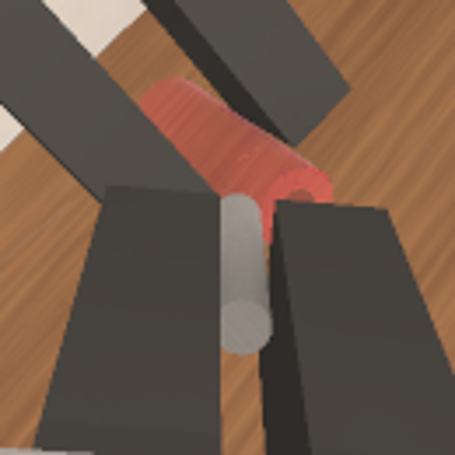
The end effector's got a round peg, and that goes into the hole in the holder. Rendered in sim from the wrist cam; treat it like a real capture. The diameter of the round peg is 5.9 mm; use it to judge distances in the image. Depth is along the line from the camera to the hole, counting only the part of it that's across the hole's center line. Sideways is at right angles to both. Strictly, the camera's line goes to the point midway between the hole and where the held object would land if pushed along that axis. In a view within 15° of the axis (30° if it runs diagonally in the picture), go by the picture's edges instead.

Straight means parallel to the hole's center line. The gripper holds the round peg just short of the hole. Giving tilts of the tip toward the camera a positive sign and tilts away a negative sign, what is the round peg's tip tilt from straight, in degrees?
-31°
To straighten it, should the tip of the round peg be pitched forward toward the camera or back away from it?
The tip should be pitched forward toward the camera.
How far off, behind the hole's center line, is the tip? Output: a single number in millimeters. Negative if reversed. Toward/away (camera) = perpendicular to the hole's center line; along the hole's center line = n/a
-18
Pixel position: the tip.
(236, 216)
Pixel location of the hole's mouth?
(296, 208)
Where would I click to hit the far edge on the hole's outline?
(308, 218)
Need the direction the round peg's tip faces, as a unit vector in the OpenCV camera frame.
[-0.03, -0.36, 0.93]
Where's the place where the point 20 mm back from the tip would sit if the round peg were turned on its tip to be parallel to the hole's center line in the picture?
(332, 291)
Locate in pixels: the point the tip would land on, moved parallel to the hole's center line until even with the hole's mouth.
(194, 183)
